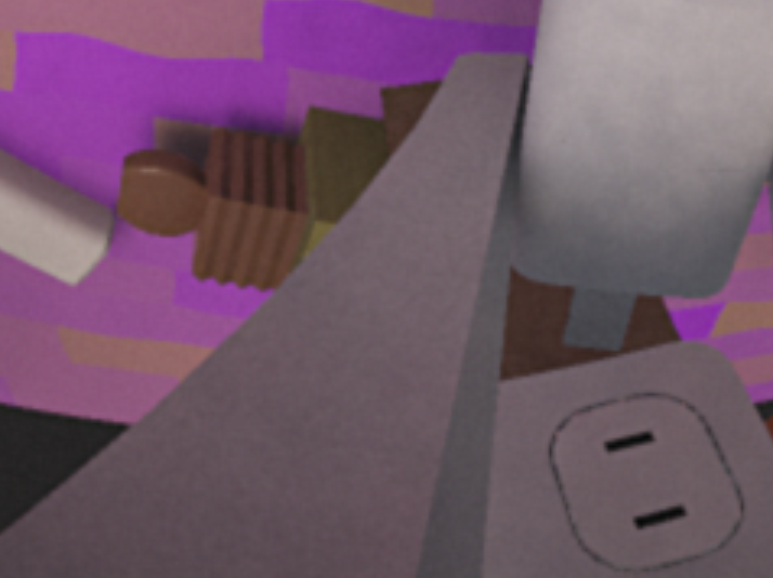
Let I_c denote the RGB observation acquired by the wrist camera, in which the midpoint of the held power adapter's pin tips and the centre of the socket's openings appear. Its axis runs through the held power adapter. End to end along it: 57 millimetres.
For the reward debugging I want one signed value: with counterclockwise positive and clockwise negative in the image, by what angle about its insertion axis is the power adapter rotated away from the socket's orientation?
-18.3°

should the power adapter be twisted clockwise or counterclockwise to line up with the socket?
counterclockwise

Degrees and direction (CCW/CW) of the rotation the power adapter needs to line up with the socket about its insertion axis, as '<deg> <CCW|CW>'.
18.3 CCW

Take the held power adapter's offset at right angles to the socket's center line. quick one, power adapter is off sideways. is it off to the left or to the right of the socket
to the left

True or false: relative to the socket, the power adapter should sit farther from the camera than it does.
False

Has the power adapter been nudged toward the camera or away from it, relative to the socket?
Away from it

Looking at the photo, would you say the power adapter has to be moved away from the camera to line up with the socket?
No

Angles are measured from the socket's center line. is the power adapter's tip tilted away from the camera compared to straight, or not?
no

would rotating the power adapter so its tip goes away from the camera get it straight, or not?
yes

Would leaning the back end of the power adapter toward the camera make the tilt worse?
No

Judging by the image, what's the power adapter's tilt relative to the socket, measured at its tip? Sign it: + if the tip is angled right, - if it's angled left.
-9.4°
